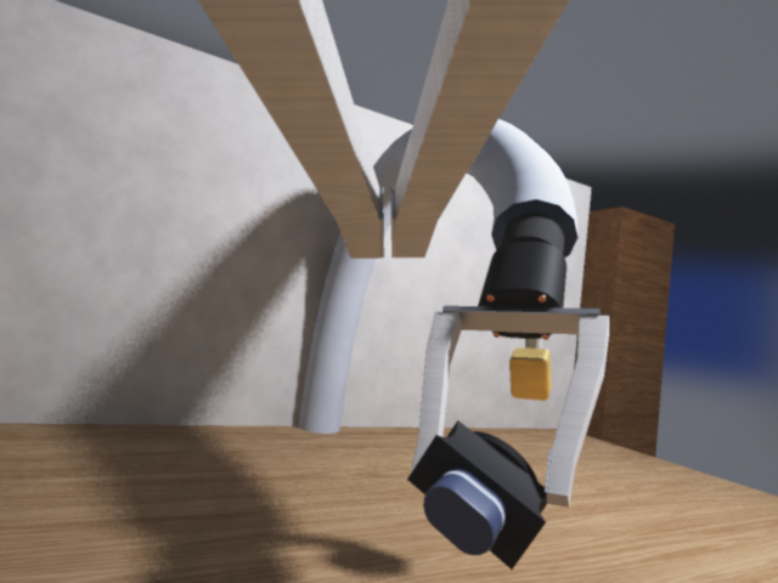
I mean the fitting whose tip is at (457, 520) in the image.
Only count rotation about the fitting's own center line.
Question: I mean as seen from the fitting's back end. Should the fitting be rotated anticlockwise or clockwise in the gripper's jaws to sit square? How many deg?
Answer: Clockwise, 32°
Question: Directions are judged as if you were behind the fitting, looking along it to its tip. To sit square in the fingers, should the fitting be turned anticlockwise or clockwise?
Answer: Clockwise
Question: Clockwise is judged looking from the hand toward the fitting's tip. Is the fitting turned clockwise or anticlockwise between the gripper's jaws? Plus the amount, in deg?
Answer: Anticlockwise, 32°
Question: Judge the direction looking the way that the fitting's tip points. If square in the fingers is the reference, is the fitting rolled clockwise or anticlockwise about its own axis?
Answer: Anticlockwise
